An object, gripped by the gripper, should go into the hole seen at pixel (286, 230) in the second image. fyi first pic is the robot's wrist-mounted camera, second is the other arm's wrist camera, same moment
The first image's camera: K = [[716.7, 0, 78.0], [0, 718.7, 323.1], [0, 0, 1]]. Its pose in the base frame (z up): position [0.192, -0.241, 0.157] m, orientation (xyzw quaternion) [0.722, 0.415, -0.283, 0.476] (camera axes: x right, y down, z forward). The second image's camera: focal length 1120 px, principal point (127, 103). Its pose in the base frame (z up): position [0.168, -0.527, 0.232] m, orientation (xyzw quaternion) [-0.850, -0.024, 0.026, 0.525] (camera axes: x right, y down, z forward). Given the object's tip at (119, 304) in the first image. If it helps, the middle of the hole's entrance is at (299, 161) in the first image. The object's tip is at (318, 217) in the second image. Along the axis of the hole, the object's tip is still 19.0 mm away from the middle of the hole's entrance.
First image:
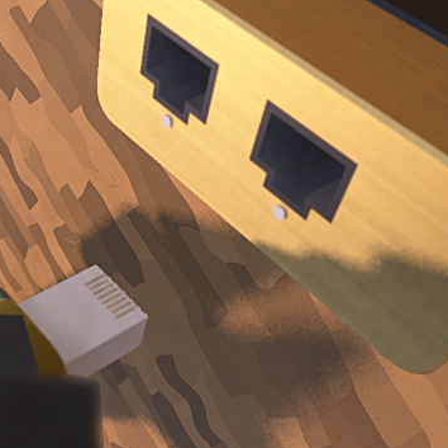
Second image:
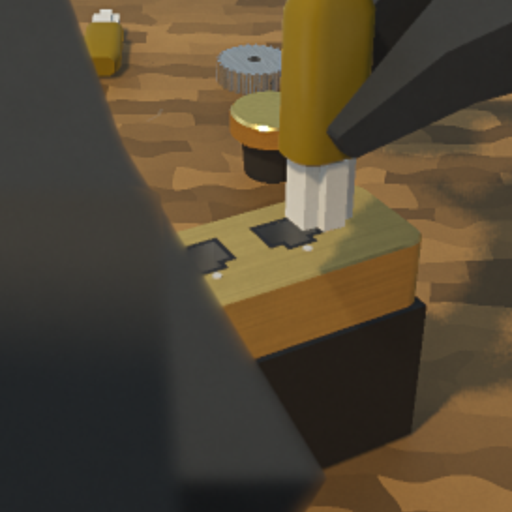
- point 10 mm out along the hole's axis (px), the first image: (241, 192)
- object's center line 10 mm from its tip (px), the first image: (64, 334)
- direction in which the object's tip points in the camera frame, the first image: [0.79, -0.43, 0.43]
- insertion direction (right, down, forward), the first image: [0.80, -0.45, 0.39]
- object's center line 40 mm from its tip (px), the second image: (328, 30)
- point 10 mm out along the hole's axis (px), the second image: (288, 192)
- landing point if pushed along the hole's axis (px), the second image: (313, 295)
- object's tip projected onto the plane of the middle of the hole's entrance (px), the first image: (215, 249)
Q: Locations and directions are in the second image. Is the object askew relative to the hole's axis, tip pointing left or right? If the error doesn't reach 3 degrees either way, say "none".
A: none
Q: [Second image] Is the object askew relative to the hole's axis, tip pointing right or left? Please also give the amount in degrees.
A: right, 1 degree
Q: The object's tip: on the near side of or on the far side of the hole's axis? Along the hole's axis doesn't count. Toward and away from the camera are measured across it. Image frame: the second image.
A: near side
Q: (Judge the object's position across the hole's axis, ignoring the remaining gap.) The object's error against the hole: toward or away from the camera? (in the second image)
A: Toward
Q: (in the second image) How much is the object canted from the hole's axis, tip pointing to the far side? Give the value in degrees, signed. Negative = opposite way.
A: -3
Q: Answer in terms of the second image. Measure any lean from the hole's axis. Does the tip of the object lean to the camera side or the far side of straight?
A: It leans to the camera side, by 3°.
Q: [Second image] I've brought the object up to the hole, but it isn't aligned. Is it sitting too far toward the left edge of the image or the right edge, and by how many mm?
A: The right edge, 6.6 mm
